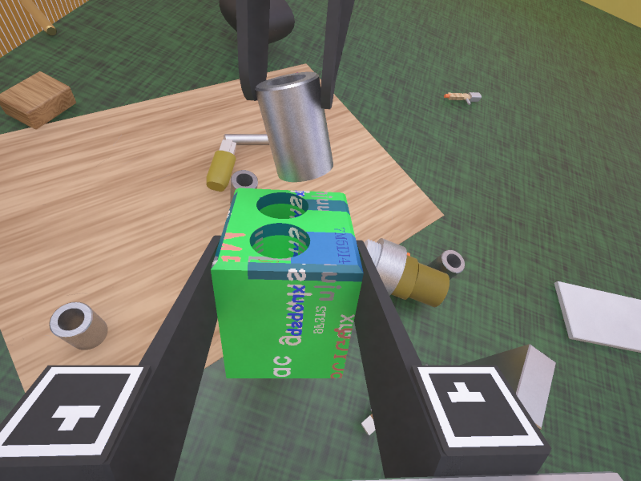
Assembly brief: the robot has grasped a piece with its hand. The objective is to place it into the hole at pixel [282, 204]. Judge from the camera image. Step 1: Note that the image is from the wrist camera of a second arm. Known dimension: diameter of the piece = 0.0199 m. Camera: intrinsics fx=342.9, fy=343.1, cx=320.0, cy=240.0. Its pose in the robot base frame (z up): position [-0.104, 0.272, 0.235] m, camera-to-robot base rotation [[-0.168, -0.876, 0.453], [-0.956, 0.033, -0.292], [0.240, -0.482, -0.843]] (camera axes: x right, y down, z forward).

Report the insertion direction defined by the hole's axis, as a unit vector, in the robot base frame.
[-0.42, -0.07, -0.90]
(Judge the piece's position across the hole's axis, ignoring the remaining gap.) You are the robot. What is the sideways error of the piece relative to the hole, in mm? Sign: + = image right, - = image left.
+8 mm
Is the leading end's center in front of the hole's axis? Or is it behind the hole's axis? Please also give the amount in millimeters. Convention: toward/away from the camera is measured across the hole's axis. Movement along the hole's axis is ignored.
in front, 4 mm
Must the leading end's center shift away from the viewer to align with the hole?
yes
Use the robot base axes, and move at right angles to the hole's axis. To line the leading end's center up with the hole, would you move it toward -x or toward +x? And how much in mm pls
+x, 5 mm
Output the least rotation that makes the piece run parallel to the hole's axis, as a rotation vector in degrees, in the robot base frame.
[13, -5, -6]
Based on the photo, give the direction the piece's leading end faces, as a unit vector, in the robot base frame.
[-0.48, -0.31, -0.82]
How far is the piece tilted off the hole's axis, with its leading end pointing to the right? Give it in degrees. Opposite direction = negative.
14.6
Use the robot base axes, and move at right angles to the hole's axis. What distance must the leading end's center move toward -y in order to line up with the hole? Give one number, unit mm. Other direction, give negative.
-7
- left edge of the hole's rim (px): [256, 203]
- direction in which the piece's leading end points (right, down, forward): [0.18, 0.80, 0.57]
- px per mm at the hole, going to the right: 2.6
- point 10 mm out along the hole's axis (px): [283, 181]
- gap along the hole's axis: 17 mm
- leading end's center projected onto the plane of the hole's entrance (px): [303, 210]
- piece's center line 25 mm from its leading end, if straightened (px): [309, 93]
